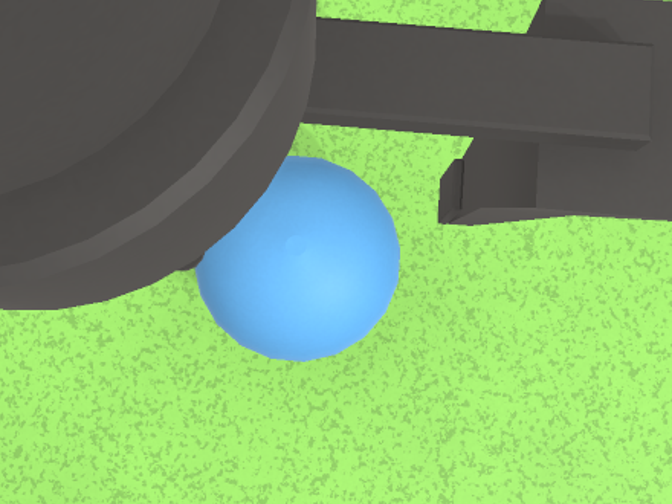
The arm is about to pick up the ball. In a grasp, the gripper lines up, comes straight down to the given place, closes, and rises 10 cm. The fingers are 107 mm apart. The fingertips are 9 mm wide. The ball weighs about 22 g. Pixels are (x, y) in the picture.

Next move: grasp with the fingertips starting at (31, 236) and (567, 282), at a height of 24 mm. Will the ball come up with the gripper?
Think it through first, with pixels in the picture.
Way in: clear.
The fingers overlap it by 17 mm from their tips.
Width at the pads: 39 mm
Once gripped, the pads press on it about 10° from head-on.
Weight: about 22 g
Center of mass: (297, 257), 1 mm horizontally from the middle of where it's gripped
The pads can hold that.
Answer: Yes.
